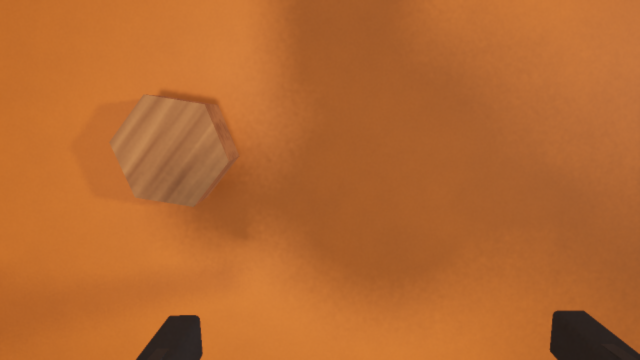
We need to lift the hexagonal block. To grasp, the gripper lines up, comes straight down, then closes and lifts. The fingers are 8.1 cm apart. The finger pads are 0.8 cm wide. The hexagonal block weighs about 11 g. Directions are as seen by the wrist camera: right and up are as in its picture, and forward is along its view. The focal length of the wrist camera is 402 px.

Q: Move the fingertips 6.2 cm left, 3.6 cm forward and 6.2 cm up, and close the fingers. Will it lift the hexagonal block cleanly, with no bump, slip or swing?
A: No.

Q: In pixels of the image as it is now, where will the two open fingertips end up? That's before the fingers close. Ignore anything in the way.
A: [45, 103] and [293, 97]
